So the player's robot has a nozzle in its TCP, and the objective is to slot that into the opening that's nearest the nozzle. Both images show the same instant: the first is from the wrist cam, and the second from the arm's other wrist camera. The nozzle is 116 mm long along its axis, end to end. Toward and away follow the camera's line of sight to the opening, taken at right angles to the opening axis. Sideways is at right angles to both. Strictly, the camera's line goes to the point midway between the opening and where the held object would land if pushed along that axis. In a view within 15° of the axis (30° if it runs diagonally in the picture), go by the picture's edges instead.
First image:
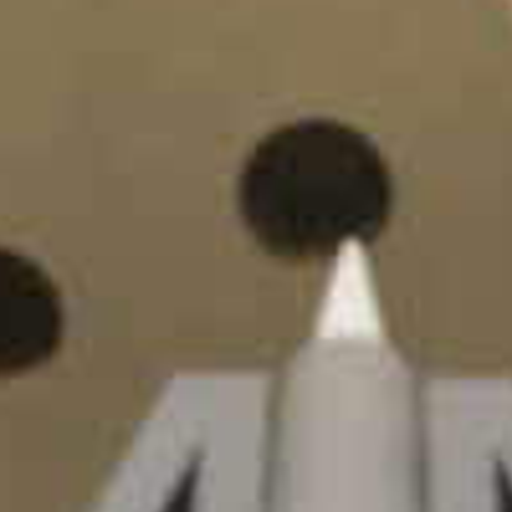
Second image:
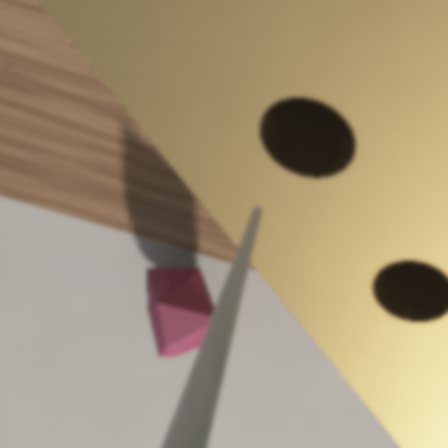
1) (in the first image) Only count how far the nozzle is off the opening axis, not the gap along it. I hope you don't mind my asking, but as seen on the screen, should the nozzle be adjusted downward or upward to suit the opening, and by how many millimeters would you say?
Upward, 2 mm
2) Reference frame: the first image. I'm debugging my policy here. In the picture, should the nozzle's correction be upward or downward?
Upward
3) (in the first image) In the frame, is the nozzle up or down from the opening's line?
It's down from the line in the frame.
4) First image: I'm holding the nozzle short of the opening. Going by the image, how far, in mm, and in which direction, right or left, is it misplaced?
3 mm, right
